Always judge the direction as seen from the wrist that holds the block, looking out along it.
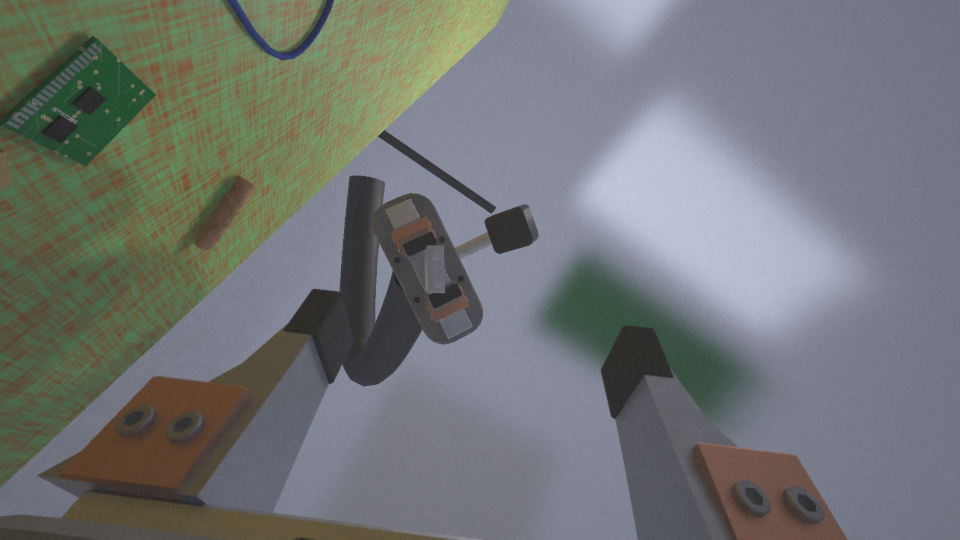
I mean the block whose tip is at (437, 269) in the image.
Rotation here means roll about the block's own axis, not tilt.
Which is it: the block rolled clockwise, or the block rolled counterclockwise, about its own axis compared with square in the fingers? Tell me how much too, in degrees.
Counterclockwise, 24 deg
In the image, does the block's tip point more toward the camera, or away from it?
Toward
